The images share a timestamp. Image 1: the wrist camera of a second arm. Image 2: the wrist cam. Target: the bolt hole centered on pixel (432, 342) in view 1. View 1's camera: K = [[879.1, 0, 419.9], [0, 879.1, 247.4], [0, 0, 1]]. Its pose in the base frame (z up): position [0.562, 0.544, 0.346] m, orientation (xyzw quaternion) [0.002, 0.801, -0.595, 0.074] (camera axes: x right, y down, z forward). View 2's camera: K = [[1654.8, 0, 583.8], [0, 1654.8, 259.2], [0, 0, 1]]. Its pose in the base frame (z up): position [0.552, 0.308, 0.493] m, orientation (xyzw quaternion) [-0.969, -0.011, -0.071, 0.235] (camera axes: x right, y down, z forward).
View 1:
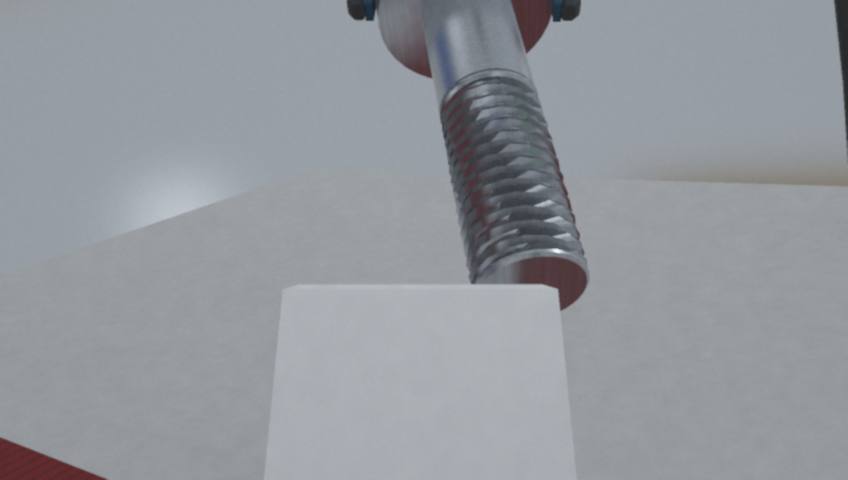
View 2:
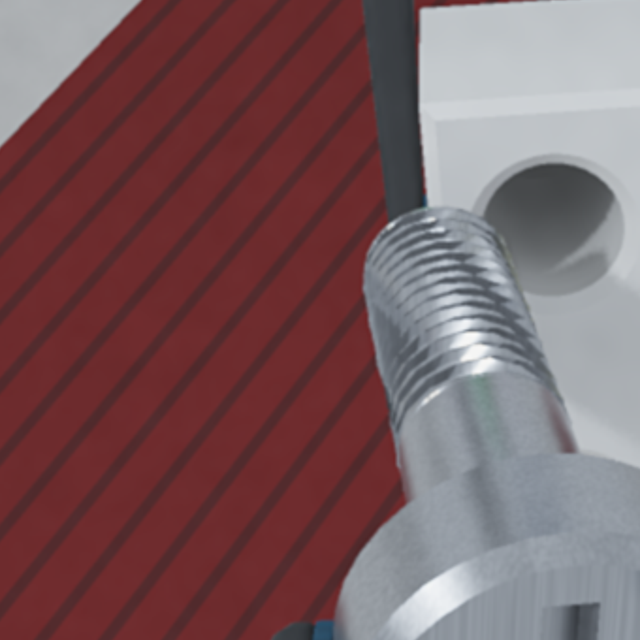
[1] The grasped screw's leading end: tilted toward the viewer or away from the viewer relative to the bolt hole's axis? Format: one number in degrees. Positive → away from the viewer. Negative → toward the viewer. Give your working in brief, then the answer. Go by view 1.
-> Leading end at (532, 290)
50 mm back along its center line: (483, 85)
If it were straight, that would be at (514, 68)
The difference has a component of 13.2 px away from the viewer
At about 3.6 px/mm, that's 13.2 / 3.6 = 3.7 mm
Its back end leans asin(3.7 / 50) = 4° that way, so its leading end points toward the viewer
So: -4
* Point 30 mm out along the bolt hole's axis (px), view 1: (431, 190)
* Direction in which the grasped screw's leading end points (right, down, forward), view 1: [0.12, 0.78, -0.61]
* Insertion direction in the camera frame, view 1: [0.00, 0.84, -0.55]
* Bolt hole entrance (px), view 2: (554, 236)
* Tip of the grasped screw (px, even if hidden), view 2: (436, 269)
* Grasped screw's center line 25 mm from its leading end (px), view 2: (462, 365)
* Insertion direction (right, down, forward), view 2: [-0.09, -0.39, 0.92]
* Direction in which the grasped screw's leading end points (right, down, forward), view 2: [-0.21, -0.45, 0.87]
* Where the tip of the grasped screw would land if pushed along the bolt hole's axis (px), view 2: (435, 243)
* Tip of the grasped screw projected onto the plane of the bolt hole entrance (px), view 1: (536, 341)

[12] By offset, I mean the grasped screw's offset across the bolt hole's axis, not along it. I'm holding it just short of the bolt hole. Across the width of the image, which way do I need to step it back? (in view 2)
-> To the right.

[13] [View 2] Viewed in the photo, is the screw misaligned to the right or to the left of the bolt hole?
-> Left
